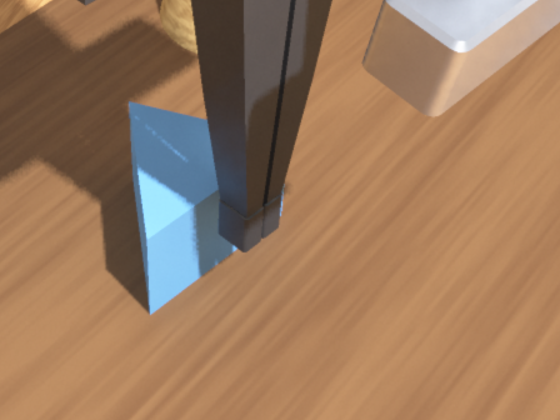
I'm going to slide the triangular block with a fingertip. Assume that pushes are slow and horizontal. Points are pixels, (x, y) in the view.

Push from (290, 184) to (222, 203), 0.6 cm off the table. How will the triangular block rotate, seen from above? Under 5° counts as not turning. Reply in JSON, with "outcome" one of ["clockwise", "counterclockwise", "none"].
{"outcome": "clockwise"}
